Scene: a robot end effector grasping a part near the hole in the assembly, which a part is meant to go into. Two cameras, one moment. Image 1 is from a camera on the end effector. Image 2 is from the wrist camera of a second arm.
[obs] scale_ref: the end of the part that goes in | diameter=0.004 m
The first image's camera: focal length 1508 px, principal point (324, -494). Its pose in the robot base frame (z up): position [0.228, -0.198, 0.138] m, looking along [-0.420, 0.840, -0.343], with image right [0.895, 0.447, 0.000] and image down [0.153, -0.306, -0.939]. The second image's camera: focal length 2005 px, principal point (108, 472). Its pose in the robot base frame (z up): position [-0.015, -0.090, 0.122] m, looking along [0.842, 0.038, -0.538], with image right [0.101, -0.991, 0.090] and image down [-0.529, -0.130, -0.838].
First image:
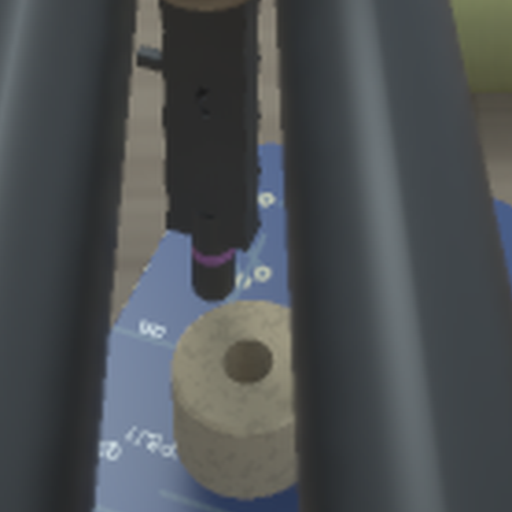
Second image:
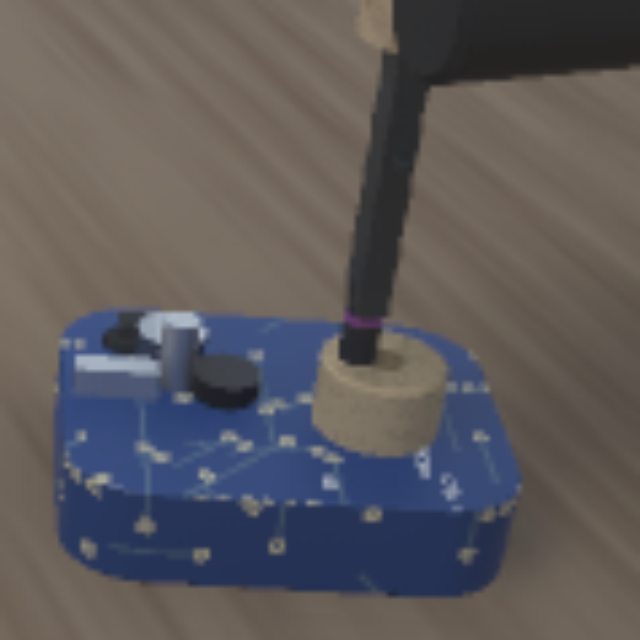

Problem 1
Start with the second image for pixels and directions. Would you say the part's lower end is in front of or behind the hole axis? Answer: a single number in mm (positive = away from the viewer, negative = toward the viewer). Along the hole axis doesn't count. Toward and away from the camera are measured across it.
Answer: -5.9
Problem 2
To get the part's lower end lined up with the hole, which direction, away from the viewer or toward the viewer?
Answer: away
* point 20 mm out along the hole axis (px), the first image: (244, 186)
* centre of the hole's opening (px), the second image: (385, 359)
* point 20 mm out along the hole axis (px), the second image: (417, 189)
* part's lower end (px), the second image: (356, 357)
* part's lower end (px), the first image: (213, 284)
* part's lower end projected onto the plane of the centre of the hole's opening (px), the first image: (214, 307)
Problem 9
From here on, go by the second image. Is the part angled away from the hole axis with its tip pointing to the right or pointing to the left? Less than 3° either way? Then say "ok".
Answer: ok
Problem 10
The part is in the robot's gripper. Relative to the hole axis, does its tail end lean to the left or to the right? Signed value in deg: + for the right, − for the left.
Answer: 0
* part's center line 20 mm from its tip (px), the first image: (211, 111)
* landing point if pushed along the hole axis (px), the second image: (352, 380)
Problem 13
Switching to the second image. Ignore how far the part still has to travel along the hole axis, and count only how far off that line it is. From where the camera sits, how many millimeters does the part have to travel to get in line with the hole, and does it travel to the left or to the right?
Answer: 3.0 mm, to the right
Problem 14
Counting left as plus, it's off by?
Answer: 3.0 mm
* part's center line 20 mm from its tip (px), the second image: (386, 181)
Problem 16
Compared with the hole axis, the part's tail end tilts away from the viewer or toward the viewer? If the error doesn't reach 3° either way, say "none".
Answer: none
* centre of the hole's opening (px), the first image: (248, 361)
